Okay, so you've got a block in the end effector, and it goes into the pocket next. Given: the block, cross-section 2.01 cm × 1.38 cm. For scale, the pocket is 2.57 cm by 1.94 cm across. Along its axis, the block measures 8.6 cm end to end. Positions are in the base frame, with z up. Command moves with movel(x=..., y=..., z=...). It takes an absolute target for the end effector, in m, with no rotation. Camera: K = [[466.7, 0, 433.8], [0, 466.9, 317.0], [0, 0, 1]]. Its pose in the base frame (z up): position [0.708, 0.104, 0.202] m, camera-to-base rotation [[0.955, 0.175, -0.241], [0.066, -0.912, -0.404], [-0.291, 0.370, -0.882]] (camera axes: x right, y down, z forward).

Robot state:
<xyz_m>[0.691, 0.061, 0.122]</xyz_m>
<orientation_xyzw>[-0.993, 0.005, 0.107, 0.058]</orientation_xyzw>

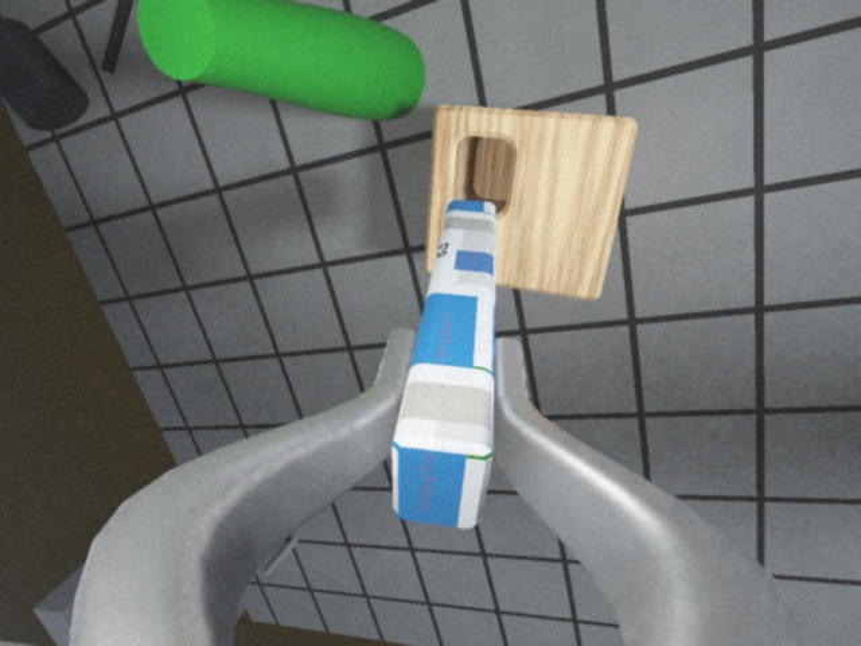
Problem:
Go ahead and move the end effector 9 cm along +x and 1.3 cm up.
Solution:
movel(x=0.781, y=0.061, z=0.135)
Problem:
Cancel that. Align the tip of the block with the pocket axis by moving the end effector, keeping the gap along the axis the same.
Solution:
movel(x=0.687, y=0.073, z=0.122)
